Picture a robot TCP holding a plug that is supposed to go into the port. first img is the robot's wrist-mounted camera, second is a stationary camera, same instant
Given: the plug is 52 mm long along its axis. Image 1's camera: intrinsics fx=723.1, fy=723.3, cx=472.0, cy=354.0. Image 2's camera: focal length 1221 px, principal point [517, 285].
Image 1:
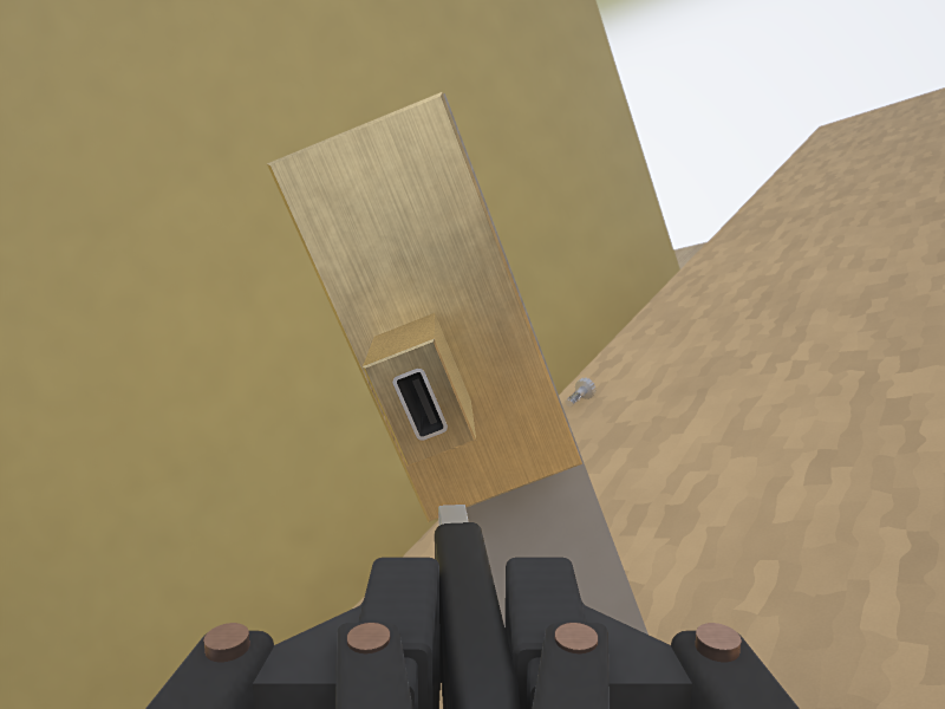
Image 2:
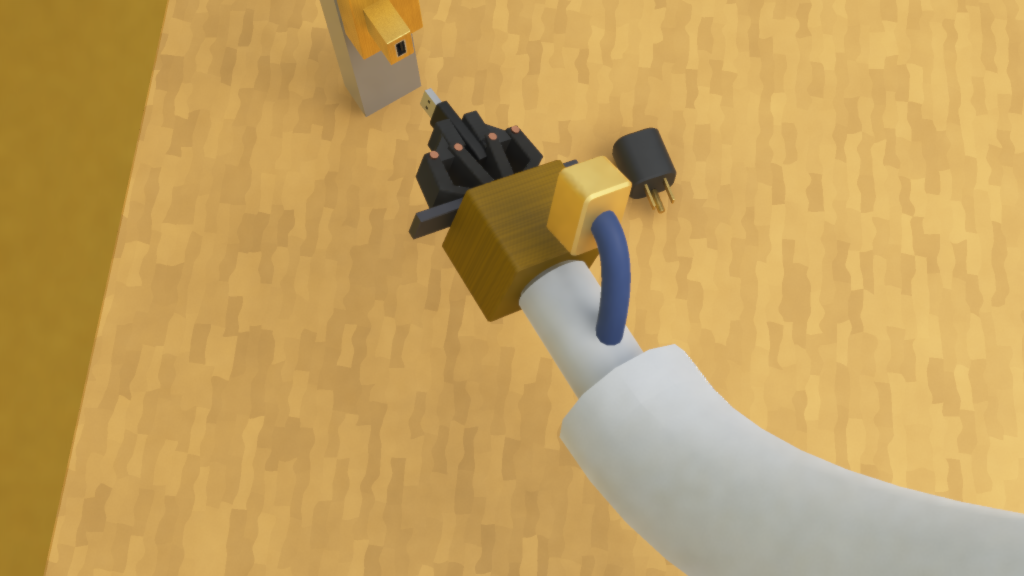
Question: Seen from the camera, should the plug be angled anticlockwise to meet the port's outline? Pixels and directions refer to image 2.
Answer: Yes
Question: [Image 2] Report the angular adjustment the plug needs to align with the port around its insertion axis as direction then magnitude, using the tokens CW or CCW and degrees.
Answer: CCW 21
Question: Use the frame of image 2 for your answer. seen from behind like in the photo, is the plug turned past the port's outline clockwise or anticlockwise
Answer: clockwise
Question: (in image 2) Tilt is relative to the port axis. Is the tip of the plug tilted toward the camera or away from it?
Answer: toward
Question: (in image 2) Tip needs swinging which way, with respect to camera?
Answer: Away from the camera.
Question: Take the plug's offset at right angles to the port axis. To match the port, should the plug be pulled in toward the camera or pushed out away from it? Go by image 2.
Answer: Pulled in
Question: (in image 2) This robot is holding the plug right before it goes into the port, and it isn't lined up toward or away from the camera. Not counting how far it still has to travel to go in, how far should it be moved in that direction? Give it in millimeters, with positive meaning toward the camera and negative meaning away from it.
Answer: +16 mm
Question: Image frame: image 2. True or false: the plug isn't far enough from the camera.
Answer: False
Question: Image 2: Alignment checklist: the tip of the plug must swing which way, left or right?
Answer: right
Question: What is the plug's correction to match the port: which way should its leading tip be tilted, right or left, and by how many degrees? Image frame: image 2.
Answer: Right, 3 degrees
